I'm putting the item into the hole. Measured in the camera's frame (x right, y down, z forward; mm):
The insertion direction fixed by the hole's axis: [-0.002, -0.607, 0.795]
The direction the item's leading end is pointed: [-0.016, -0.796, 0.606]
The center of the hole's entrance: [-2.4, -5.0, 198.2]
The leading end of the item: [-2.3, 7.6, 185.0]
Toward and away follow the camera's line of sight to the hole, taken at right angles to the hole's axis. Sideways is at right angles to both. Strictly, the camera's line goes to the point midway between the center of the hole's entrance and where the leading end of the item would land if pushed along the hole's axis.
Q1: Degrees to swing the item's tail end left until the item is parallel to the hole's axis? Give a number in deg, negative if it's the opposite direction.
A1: 1

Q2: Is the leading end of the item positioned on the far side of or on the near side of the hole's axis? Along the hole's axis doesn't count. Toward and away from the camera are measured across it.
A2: Far side

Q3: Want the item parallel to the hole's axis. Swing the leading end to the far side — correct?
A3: Yes
